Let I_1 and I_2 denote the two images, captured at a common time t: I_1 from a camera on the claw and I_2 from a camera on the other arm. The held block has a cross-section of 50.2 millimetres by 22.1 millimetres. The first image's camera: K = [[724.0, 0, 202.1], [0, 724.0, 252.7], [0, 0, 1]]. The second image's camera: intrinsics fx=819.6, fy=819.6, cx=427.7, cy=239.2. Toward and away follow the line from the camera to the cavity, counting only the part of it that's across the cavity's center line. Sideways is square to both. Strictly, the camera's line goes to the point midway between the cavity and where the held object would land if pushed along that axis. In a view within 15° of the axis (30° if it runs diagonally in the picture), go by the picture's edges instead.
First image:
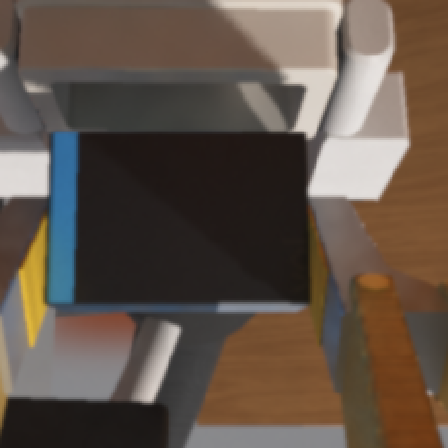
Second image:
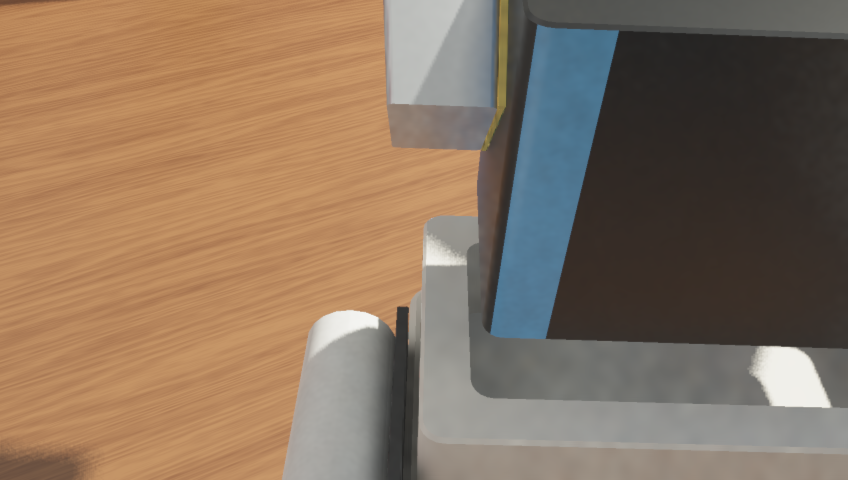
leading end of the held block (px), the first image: x=179, y=147
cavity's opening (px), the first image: x=179, y=108
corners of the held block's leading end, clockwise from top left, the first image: x=47, y=130, x=308, y=130, x=294, y=161, x=68, y=161
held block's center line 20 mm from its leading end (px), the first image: x=179, y=242
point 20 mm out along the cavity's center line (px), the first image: x=178, y=198
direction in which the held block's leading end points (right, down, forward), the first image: [0.00, -0.99, 0.14]
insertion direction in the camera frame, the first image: [0.01, -0.97, 0.24]
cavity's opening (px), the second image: x=703, y=318
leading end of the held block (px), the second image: x=726, y=257
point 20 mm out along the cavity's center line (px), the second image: x=757, y=170
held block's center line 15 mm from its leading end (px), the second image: x=777, y=145
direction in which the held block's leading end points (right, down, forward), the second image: [-0.03, 0.67, 0.74]
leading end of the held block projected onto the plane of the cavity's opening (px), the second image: x=704, y=317
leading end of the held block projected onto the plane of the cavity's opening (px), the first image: x=180, y=107

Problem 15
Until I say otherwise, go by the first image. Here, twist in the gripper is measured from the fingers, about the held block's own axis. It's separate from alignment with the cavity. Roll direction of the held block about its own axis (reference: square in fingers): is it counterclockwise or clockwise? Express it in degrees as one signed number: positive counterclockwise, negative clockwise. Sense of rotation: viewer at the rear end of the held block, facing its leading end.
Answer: 0

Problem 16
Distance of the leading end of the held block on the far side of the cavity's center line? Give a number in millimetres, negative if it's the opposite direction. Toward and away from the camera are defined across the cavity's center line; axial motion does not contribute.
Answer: 0

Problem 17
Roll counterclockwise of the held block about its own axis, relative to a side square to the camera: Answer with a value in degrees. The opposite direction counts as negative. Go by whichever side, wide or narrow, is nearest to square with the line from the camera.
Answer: 2

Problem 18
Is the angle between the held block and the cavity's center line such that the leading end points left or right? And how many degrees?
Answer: 1° left
